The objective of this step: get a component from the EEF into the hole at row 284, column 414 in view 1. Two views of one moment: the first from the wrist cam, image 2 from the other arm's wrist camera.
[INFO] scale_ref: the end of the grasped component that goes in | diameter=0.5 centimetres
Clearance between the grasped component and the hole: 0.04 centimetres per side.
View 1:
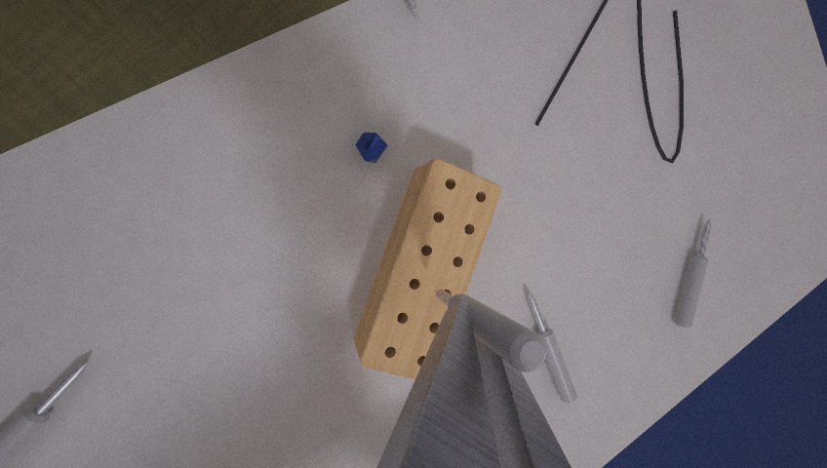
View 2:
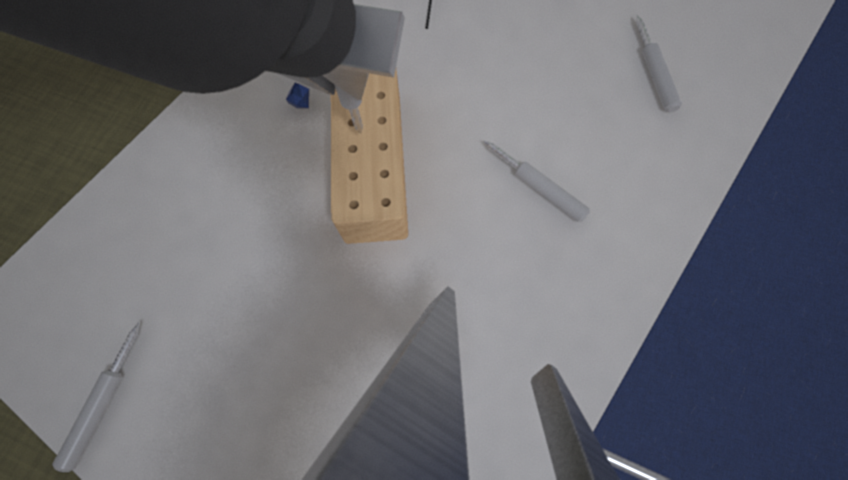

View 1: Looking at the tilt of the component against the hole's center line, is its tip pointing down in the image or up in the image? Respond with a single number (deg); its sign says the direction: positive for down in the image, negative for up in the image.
-1
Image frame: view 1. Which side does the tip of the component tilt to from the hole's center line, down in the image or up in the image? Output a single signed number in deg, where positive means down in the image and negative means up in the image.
-1
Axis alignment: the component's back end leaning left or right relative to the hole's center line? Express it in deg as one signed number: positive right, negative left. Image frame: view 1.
-1
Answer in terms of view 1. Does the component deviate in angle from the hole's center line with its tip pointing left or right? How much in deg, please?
right, 1°
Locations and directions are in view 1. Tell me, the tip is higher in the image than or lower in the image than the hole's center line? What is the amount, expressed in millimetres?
lower, 1.5 mm
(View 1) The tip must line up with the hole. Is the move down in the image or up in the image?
up
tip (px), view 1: (436, 291)
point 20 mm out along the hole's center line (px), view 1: (425, 291)
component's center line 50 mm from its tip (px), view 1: (477, 318)
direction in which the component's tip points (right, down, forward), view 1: [-0.25, -0.06, 0.97]
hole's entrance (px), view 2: (352, 148)
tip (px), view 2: (360, 133)
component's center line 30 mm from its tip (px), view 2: (352, 103)
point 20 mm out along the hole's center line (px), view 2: (346, 131)
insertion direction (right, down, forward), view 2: [0.02, 0.33, 0.94]
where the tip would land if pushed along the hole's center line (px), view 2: (364, 146)
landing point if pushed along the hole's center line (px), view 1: (427, 286)
